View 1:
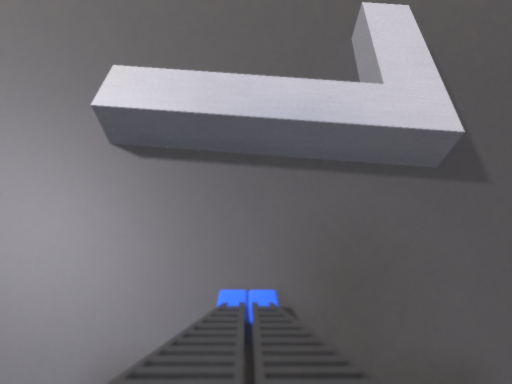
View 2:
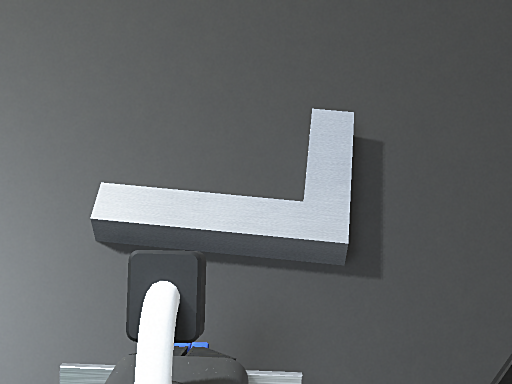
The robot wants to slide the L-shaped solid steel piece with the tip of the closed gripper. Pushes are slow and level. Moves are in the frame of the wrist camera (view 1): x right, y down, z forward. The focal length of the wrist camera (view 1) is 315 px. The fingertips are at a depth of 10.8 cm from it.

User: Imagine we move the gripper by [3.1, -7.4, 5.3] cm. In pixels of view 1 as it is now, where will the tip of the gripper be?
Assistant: [311, 119]

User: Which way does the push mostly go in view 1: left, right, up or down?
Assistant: up

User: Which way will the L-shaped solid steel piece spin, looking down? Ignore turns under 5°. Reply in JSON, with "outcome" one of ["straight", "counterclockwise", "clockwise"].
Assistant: {"outcome": "straight"}

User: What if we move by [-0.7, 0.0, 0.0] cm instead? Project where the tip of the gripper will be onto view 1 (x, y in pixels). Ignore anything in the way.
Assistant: [228, 300]

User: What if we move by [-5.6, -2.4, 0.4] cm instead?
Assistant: [91, 229]

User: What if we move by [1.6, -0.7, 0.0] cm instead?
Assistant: [293, 279]
